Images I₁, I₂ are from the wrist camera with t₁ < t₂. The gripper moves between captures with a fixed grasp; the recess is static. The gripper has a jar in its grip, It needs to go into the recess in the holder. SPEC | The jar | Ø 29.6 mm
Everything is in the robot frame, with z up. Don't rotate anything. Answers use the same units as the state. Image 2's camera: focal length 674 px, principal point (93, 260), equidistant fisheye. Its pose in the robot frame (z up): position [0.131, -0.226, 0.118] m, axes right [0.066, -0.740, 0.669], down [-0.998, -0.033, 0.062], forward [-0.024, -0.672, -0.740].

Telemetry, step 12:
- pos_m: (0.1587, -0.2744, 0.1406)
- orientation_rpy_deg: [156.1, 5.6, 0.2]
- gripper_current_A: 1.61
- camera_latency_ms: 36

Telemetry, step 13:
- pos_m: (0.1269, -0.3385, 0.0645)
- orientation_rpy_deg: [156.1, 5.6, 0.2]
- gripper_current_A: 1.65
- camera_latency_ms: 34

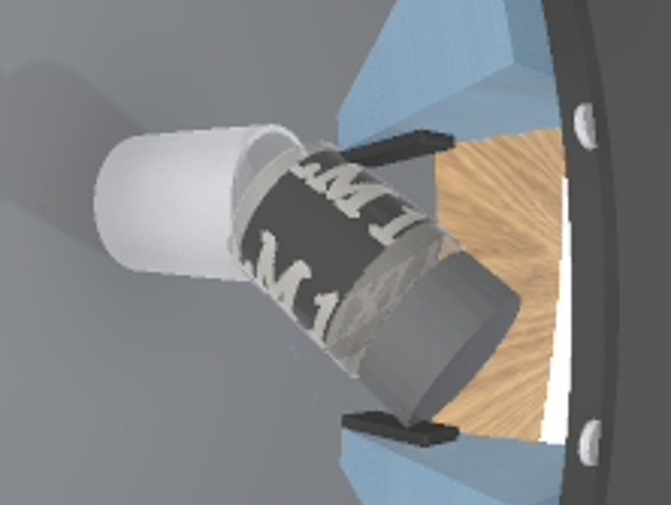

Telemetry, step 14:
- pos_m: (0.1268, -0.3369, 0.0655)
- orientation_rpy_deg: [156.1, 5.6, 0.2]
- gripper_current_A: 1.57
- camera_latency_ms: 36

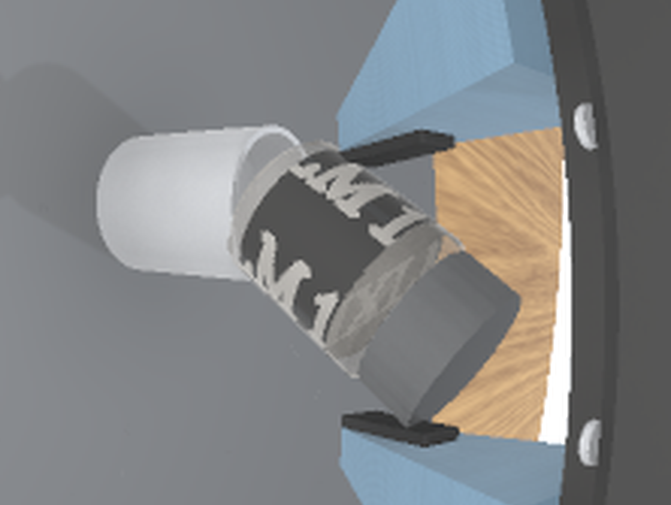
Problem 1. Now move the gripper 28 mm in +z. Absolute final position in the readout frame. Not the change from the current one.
(0.1268, -0.3369, 0.0935)

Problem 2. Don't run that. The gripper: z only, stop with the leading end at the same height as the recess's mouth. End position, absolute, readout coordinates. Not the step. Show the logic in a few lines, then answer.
Now at (0.1268, -0.3369, 0.0655)
Move by (0.0000, 0.0000, -0.0091)
x: 0.1268 + 0.0000 = 0.1268
y: -0.3369 + 0.0000 = -0.3369
z: 0.0655 - 0.0091 = 0.0564
Answer: (0.1268, -0.3369, 0.0564)

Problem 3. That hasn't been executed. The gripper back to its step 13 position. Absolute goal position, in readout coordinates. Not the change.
(0.1269, -0.3385, 0.0645)
